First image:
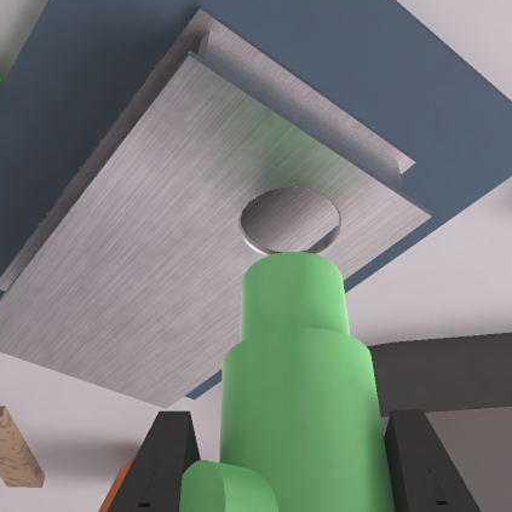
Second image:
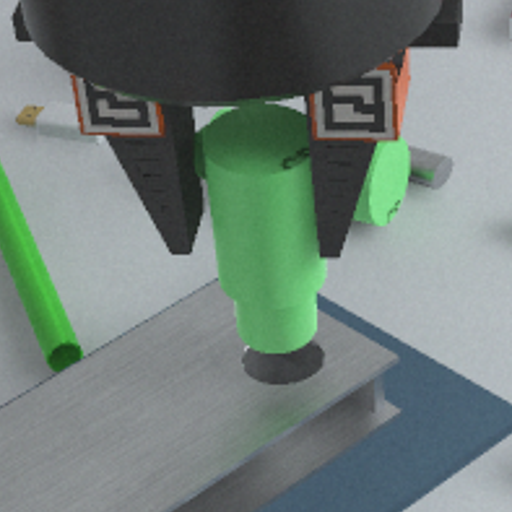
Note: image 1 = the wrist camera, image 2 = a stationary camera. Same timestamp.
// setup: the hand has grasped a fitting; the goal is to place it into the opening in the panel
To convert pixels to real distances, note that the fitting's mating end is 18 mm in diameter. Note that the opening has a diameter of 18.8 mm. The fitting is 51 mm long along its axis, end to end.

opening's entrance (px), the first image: (289, 225)
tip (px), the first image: (291, 280)
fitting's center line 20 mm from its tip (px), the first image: (298, 389)
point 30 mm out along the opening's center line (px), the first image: (294, 369)
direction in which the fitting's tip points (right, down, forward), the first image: [-0.03, -0.74, 0.67]
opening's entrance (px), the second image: (283, 358)
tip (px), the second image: (277, 327)
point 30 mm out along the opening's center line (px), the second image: (271, 248)
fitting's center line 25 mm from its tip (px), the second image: (269, 240)
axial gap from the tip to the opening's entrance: 11 mm
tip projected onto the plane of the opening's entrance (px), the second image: (281, 365)
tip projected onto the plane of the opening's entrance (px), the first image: (290, 235)
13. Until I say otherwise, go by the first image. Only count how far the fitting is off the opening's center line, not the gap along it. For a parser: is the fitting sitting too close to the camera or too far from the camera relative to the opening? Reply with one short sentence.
It is too far from the camera.
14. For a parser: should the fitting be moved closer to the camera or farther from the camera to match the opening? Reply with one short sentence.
It should be moved closer to the camera.
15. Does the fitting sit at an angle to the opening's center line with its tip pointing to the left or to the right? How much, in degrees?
1° left
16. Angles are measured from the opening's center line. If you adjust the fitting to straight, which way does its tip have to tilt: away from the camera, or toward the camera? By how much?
Away from the camera, 6 degrees
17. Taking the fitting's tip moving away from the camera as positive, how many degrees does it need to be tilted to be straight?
6°
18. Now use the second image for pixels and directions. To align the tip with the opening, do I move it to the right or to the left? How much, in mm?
1 mm right
